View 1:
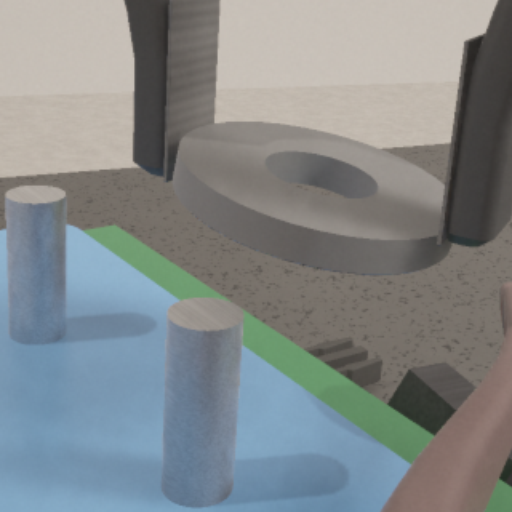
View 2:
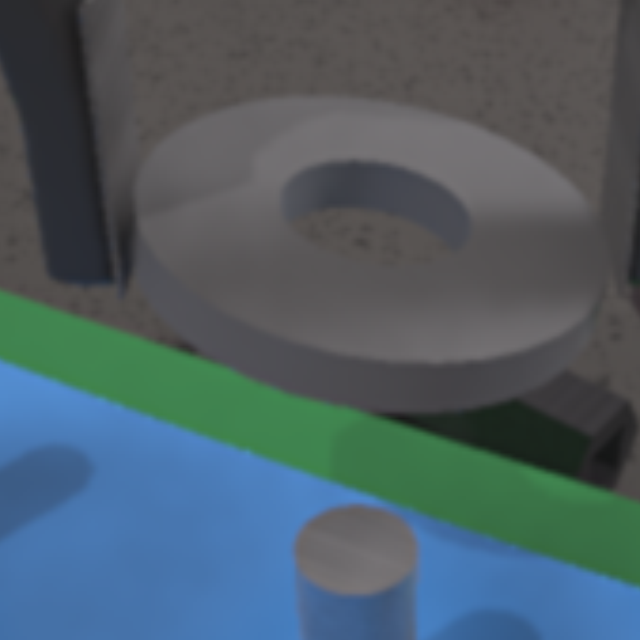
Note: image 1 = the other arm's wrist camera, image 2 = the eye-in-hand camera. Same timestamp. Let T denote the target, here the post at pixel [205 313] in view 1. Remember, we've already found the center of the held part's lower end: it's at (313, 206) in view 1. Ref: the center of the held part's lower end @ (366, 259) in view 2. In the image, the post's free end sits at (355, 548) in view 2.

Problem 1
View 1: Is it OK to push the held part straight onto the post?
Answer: No. Tilt the held part's upper end 8.5 degrees to the left and 3.6 degrees away from the viewer, pivoting on its leading end. Move the held part 14.2 mm to the left and 27.8 mm toward the viewer. Then guide it straight on.
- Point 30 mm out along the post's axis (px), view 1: (217, 84)
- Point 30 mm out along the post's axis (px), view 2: (348, 229)
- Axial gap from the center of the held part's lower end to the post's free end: 6.2 mm
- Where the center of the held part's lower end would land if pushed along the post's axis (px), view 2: (367, 312)
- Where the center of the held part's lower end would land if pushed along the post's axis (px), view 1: (310, 243)
